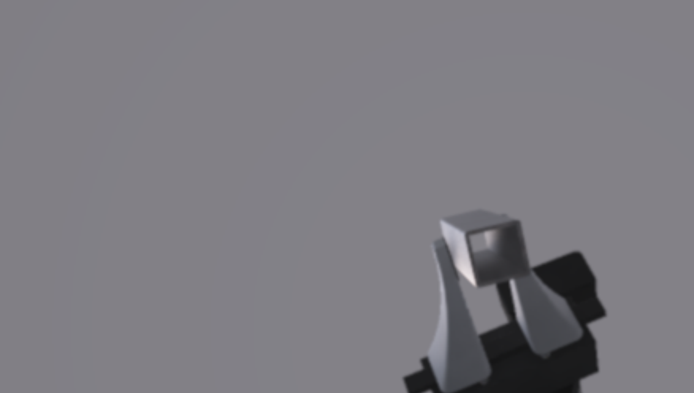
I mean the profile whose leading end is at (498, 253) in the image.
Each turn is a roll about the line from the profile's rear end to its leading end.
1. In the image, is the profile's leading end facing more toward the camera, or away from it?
Toward
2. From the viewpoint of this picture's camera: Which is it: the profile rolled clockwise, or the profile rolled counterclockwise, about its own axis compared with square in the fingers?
Clockwise
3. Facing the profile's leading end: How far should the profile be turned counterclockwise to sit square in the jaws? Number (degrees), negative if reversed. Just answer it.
9
